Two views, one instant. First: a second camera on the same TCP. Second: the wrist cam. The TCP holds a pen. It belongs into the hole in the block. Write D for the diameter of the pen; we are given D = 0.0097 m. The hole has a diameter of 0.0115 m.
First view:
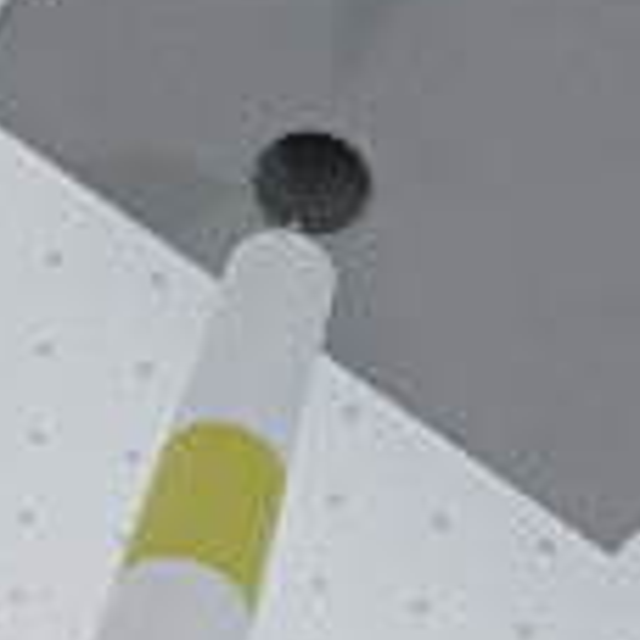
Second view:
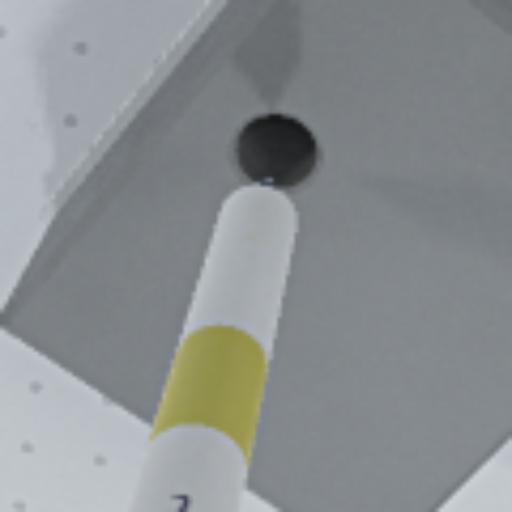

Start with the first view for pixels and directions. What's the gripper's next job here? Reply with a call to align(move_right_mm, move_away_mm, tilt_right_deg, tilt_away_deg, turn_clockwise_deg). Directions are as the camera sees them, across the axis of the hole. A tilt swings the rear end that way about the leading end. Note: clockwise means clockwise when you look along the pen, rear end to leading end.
align(0.3, -0.1, 0, 0, 0)
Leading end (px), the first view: [295, 226]
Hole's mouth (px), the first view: [310, 187]
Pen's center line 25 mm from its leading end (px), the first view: [260, 343]
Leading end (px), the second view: [268, 181]
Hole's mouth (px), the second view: [276, 154]
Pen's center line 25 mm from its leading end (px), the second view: [246, 267]
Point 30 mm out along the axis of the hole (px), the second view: [251, 250]
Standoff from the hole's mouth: 10.0 mm
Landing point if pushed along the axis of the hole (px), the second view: [276, 152]
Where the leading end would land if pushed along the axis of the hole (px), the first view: [307, 187]
